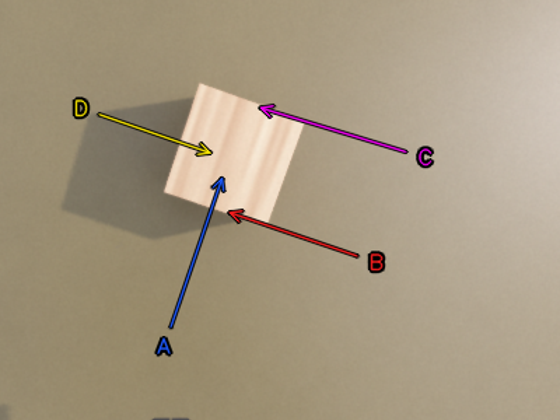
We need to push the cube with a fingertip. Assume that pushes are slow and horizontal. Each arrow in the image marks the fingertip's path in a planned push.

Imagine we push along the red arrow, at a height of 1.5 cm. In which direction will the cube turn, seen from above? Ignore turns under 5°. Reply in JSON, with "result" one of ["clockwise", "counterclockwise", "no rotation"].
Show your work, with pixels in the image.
The push goes from [357, 256] to [230, 212].
In the image, it goes mostly left.
The center of mass is at [228, 157].
The push's line passes below the center of mass.
Pushing left, below the center of mass, turns it clockwise.
Answer: {"result": "clockwise"}
